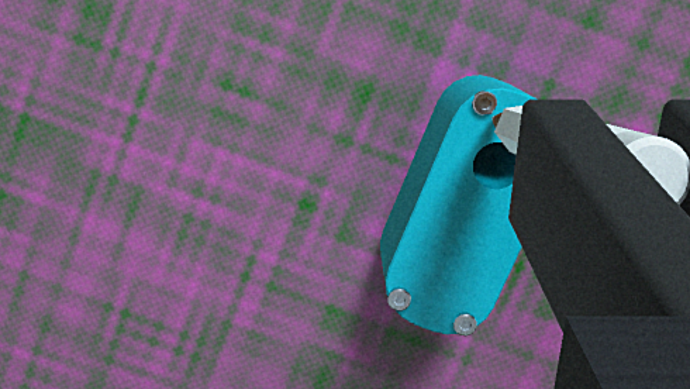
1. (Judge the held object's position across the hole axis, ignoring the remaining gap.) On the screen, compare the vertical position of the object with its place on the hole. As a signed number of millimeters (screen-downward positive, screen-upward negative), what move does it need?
+12.0 mm
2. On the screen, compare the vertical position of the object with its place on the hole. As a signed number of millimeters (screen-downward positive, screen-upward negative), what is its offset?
-12.0 mm
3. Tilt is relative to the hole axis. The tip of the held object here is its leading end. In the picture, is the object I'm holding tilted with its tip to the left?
Yes
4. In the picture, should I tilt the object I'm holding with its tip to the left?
No
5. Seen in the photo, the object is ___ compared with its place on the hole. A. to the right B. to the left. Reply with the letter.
B
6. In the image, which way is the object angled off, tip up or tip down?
Tip down
